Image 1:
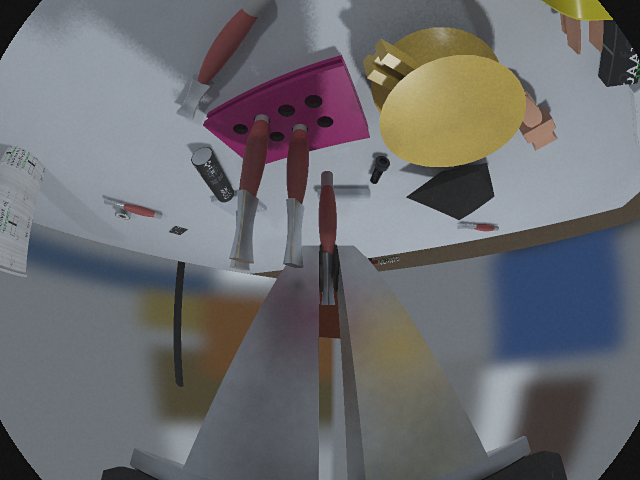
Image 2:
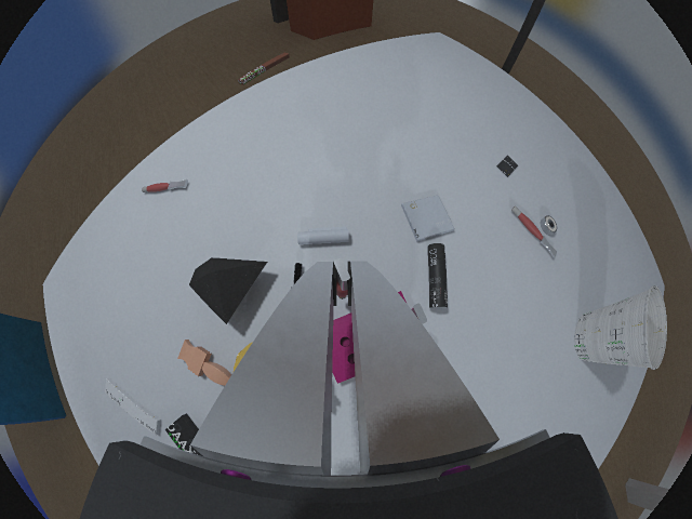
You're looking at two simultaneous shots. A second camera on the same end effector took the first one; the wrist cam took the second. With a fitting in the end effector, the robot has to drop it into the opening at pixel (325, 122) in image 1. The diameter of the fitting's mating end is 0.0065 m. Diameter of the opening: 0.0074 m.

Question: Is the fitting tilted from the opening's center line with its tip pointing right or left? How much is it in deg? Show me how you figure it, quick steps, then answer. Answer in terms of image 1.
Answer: Tip at (327, 173)
50 mm back along its center line: (328, 263)
If it were straight, that would be at (328, 263)
The difference has a component of 0.0 px left
At about 2.09 px/mm, that's 0.0 / 2.09 = 0.0 mm
Its back end leans asin(0.0 / 50) = 0° that way
Final answer: 0 deg
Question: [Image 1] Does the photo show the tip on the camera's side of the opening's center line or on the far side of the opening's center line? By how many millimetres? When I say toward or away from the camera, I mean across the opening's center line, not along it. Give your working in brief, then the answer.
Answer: Tip at (327, 173), opening at (325, 122)
Gap along the axis ≈ 7.6 mm
Pushed straight in, it lands at (326, 162)
Its miss has a component of 40.7 px away from the camera
Scale that way ≈ 1.24 px/mm
Offset = 40.7 / 1.24 = 32.8 mm
Final answer: far side, 32.8 mm
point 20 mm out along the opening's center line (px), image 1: (325, 155)
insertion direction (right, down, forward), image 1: [0.00, -0.96, 0.28]
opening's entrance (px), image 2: (345, 341)
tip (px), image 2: (342, 294)
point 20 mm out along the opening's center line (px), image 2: (345, 343)
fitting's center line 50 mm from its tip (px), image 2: (342, 279)
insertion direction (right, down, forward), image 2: [-0.01, 0.29, 0.96]
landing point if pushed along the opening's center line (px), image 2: (342, 296)
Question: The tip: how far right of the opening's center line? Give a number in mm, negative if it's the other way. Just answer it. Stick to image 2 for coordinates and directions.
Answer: -2.1
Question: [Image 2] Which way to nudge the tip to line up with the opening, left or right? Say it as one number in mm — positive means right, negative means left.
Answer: 2.1
